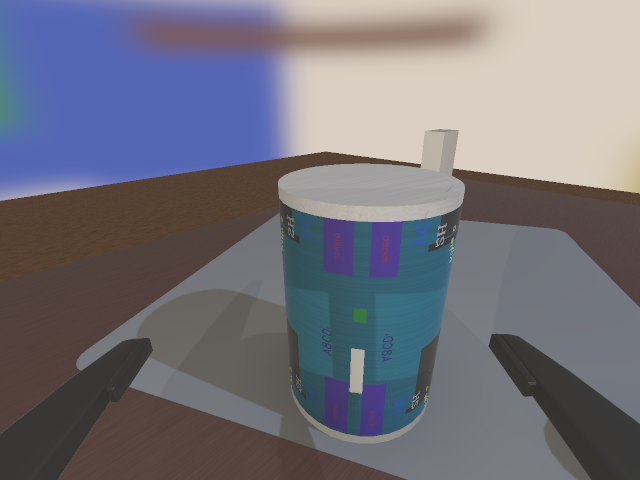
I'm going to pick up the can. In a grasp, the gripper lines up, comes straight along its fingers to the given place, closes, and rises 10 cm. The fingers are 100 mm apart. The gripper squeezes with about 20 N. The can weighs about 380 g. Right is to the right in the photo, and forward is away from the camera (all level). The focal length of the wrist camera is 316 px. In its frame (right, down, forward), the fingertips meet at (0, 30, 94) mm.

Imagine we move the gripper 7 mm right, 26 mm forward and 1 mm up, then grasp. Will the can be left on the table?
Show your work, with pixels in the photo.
Open fingertips: (203, 293) and (473, 290)
Their height above the table: 75 mm
Way in: clear.
The fingers overlap it by 7 mm from their tips.
They meet a corner or a slope.
That's too steep for friction to hold.
Answer: Yes
